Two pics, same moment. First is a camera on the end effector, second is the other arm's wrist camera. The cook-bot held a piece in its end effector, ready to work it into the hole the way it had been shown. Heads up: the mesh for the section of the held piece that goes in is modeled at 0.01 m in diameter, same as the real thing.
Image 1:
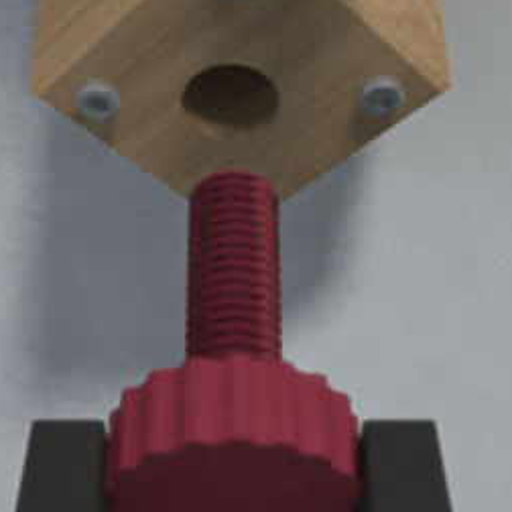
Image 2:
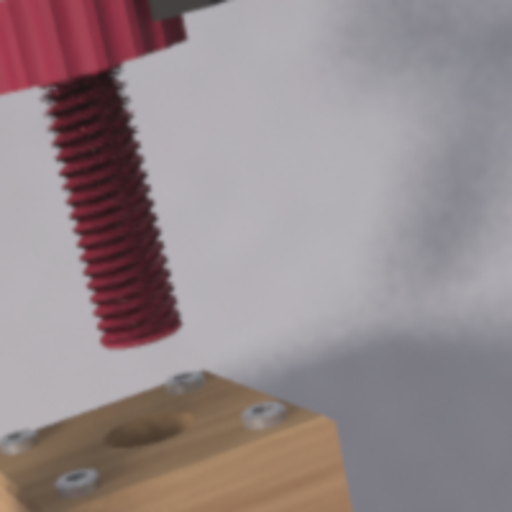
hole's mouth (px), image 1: [230, 103]
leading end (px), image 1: [233, 199]
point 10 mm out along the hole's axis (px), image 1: [230, 169]
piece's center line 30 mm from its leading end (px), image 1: [233, 430]
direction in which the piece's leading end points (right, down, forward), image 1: [0.00, -0.86, 0.52]
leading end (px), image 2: [142, 336]
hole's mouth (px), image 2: [148, 429]
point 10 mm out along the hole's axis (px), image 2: [128, 346]
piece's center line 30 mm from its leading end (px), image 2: [77, 67]
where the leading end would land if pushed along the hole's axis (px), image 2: [161, 414]
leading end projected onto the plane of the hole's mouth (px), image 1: [233, 136]
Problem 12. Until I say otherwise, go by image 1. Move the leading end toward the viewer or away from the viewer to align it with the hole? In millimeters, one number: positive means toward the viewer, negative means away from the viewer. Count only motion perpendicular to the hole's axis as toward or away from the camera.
+4.7
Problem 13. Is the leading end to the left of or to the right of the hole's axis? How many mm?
right, 0.4 mm
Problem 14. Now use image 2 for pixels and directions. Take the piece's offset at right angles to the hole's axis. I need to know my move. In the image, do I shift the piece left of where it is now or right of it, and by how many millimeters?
Left of it, 1.8 mm
